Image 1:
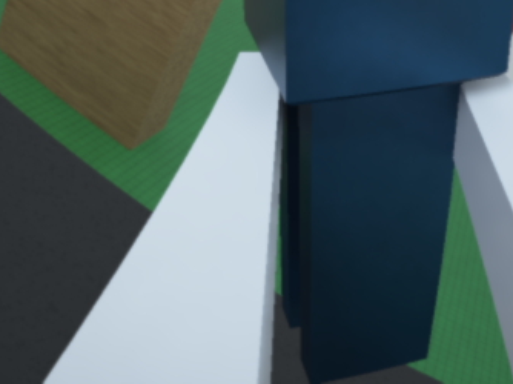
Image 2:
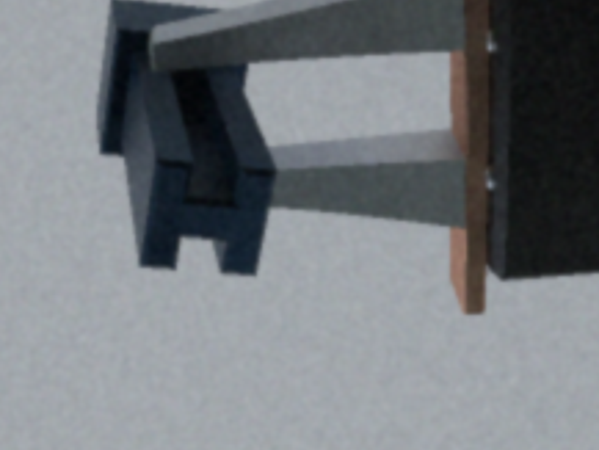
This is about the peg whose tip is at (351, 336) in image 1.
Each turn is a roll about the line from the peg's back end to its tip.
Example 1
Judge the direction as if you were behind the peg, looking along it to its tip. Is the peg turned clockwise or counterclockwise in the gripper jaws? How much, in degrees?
counterclockwise, 15°

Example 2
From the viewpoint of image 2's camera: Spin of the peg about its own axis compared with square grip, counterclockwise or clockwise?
clockwise
